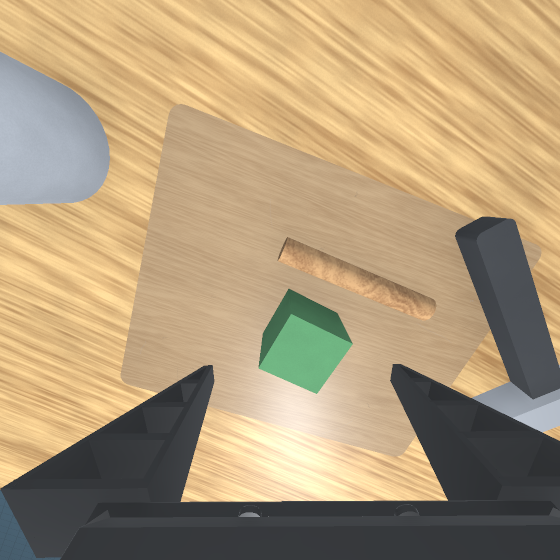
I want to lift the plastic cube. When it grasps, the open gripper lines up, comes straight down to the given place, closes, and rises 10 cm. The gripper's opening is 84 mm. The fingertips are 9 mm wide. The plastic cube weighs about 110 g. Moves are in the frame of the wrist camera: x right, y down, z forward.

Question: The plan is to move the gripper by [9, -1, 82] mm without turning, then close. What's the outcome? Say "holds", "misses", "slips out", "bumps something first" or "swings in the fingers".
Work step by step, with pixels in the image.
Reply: Open fingertips: [252, 333] and [357, 332]
Their height above the table: 23 mm
Way in: clear.
The fingers overlap it by 26 mm from their tips.
Width at the pads: 63 mm
Once gripped, the pads press on it about 10° from head-on.
Weight: about 110 g
Center of mass: [301, 337], 4 mm horizontally from the middle of where it's gripped
The pads can hold that.
Answer: holds
